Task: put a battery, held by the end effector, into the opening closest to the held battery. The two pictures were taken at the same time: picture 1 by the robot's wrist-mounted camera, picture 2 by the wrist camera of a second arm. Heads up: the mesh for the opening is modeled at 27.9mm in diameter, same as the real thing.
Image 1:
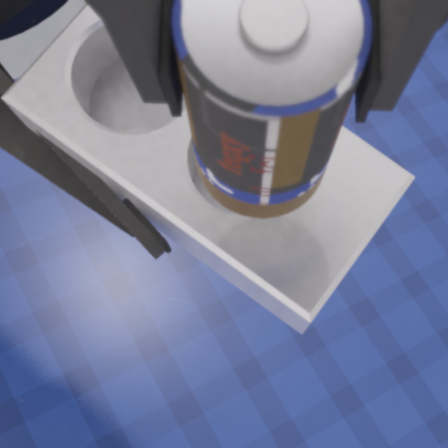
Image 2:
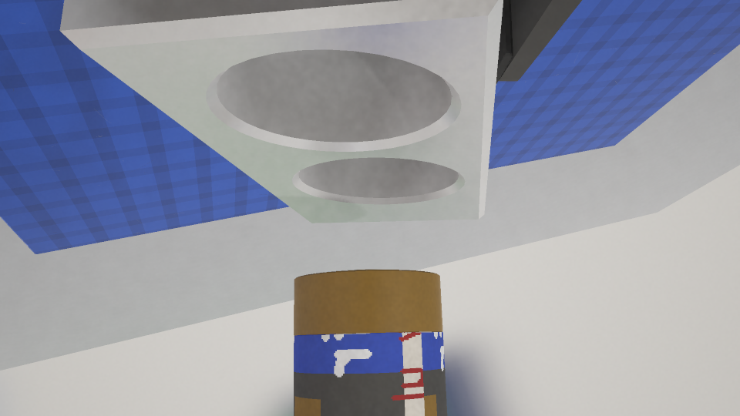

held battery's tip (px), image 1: (261, 156)
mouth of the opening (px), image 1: (249, 155)
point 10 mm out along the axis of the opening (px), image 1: (248, 139)
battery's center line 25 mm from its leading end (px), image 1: (266, 103)
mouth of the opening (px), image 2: (378, 184)
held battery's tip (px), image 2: (367, 276)
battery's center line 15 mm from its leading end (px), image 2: (369, 363)
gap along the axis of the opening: 16 mm
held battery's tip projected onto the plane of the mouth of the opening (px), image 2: (368, 192)
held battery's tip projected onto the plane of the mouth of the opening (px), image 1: (261, 179)
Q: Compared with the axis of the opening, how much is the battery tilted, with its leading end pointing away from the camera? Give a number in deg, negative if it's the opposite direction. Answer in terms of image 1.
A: -1
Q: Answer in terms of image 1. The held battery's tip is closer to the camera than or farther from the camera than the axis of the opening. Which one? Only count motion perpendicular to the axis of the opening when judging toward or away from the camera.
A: closer
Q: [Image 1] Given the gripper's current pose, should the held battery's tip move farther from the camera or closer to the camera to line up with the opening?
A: farther
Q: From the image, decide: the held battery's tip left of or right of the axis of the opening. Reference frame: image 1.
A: right
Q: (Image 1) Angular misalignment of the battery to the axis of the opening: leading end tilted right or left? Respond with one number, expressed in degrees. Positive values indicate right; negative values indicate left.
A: -2
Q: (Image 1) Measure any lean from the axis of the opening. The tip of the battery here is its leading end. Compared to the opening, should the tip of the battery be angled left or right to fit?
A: Right.
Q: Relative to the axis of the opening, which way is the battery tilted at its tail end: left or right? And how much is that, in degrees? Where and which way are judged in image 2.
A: 2° right
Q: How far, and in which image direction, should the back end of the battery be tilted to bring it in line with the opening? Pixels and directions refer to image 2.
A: 2° to the left
